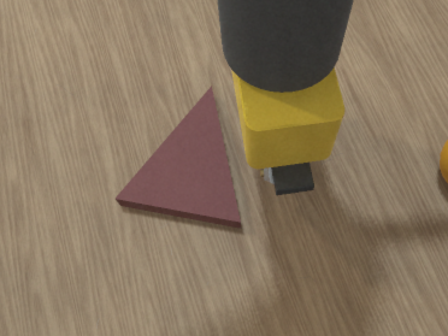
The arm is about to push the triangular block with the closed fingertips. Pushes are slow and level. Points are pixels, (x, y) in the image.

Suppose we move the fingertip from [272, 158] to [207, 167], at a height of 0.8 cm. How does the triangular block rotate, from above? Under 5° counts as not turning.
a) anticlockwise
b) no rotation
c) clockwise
b

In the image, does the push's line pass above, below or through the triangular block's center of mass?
Through it

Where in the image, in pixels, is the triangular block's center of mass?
[190, 169]
